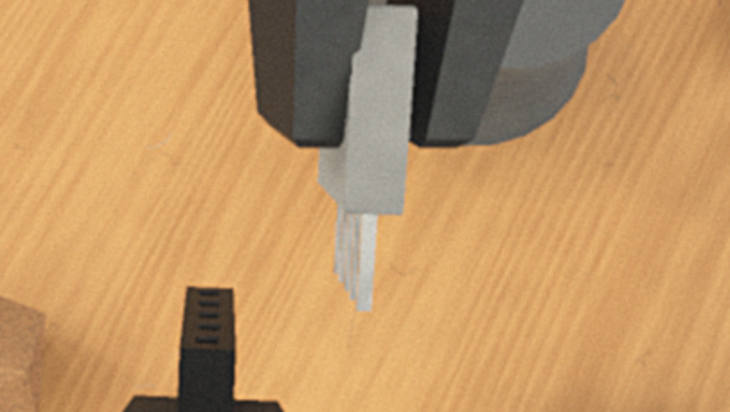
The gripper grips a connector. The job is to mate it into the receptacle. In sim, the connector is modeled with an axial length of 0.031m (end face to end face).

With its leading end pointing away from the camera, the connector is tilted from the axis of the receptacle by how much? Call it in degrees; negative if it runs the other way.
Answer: -3

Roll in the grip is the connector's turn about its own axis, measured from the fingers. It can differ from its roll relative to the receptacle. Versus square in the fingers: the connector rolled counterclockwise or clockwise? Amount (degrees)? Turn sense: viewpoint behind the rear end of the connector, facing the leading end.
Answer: Clockwise, 16°

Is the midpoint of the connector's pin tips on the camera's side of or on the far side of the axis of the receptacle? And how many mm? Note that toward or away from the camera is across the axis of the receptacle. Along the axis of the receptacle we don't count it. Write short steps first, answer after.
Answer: Leading end at (350, 289), receptacle at (209, 314)
Gap along the axis ≈ 4.9 mm
Pushed straight in, it lands at (347, 330)
Its miss has a component of 7.8 px towards the camera
Scale that way ≈ 2.37 px/mm
Offset = 7.8 / 2.37 = 3.3 mm
=> Camera's side, 3.3 mm

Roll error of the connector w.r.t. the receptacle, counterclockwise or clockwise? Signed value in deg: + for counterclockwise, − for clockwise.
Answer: 1
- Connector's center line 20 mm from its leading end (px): (361, 114)
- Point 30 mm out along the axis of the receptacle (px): (218, 61)
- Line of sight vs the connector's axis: 79°
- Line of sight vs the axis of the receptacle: 74°
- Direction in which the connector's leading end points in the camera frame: [-0.04, 0.99, 0.16]
